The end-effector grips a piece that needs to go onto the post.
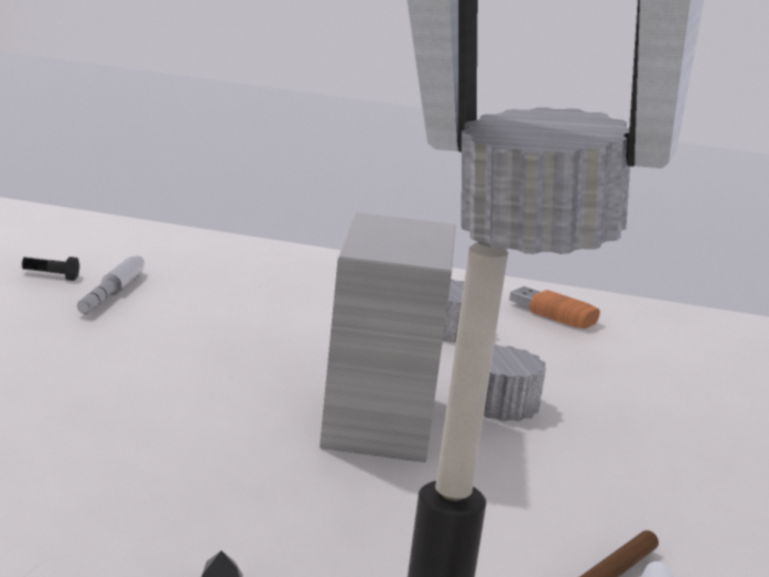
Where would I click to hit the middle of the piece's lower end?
(542, 225)
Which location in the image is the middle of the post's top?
(489, 243)
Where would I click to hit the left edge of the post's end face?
(477, 241)
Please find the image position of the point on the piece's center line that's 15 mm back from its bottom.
(545, 144)
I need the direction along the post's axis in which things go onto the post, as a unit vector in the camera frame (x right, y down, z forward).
[-0.09, 0.92, 0.39]
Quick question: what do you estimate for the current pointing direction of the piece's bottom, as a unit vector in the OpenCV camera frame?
[0.04, 0.90, 0.43]
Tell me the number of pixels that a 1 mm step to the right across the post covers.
5.5
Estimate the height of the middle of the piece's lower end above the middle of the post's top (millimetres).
4 mm
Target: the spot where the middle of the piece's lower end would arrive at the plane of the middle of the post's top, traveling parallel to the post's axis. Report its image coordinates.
(539, 246)
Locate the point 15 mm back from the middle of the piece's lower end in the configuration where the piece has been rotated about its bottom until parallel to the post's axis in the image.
(555, 144)
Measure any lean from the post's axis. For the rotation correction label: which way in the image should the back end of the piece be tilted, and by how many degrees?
Right, 6.8°
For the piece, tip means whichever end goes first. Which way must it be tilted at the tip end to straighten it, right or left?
left
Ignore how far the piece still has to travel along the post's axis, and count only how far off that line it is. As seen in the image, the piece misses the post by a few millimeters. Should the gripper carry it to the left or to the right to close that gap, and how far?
To the left, 9 mm
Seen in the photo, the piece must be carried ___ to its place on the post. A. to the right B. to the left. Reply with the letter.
B
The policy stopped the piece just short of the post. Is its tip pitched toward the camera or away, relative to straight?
Its tip is pitched away from the camera.
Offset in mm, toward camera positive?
-2 mm
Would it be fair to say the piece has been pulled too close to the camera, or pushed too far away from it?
pushed
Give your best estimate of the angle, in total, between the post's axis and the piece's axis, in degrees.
7.8 degrees
